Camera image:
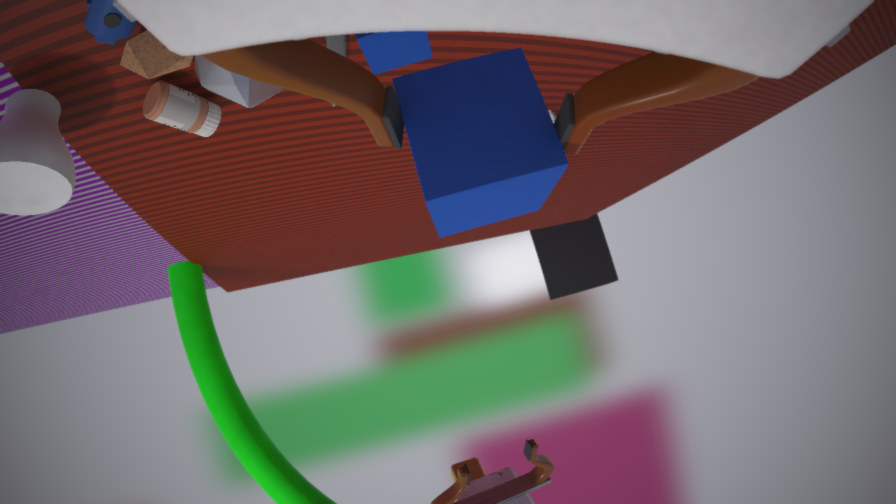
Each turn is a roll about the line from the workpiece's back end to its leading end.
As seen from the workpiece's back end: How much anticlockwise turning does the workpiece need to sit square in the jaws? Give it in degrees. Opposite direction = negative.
-19
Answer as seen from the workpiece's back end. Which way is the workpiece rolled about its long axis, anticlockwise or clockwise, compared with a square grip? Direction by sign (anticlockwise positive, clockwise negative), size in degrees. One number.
19
